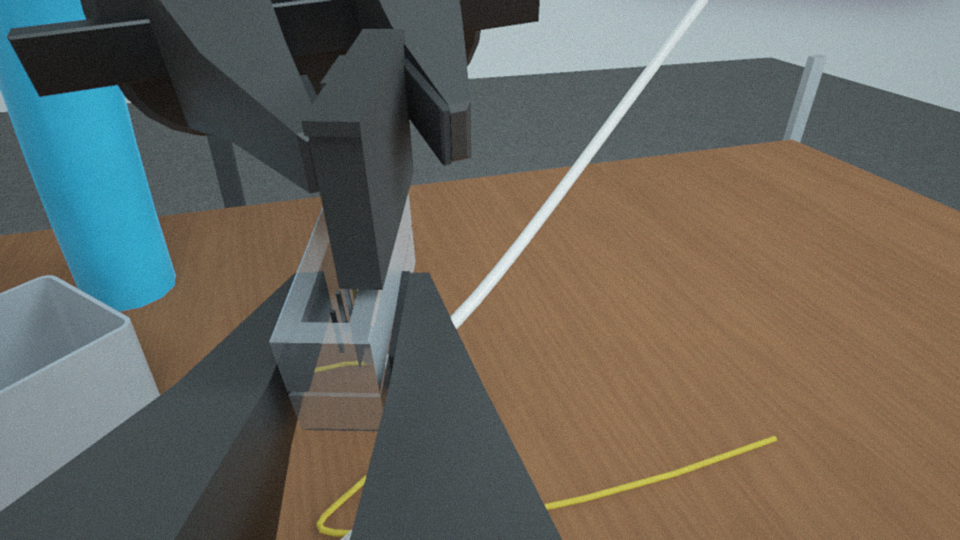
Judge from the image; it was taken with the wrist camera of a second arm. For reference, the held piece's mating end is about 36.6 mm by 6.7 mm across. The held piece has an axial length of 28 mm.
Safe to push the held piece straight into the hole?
Not yet. Swing the held piece's back end 3° toward the viewer, pivoting on its leading end. Move the held piece 6.2 mm to the left and 3.0 mm toward the viewer. Then push it straight in.
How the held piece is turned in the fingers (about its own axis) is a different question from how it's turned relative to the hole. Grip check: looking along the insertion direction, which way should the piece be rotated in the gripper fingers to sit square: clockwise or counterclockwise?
Counterclockwise
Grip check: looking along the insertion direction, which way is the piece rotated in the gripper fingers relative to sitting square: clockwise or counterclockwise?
Clockwise
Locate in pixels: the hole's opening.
[349, 244]
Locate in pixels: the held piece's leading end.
[381, 223]
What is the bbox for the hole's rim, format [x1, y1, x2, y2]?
[300, 184, 385, 323]
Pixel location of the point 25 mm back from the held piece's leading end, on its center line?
[364, 86]
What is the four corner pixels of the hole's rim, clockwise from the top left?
[349, 184], [385, 185], [349, 323], [300, 322]
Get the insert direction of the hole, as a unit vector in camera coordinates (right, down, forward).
[0.00, 0.75, 0.66]
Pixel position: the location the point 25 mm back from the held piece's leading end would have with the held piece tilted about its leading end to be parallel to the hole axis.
[362, 89]
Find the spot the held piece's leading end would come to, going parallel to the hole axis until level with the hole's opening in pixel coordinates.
[382, 228]
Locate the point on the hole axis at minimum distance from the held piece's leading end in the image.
[348, 239]
